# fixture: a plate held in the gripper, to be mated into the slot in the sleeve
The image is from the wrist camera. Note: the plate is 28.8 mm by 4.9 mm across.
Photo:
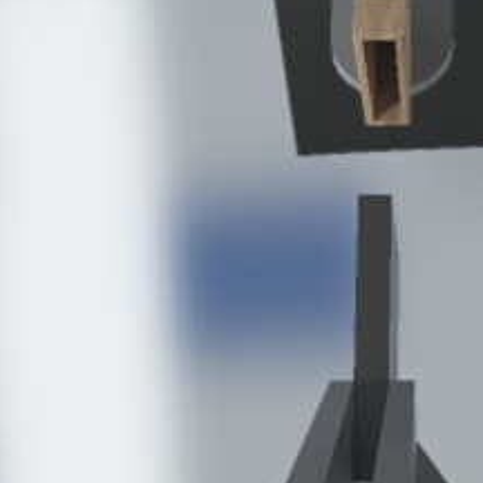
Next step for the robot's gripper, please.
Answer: It's lined up and straight, so slide it straight in.
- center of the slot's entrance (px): [383, 84]
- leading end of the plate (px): [380, 228]
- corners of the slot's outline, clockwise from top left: [361, 40], [395, 39], [402, 121], [373, 122]
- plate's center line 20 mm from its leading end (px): [378, 349]
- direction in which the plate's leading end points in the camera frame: [0.01, -0.99, 0.16]
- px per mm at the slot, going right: 5.9
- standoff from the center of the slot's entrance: 27 mm
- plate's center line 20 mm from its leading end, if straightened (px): [379, 349]
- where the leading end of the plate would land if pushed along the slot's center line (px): [382, 83]
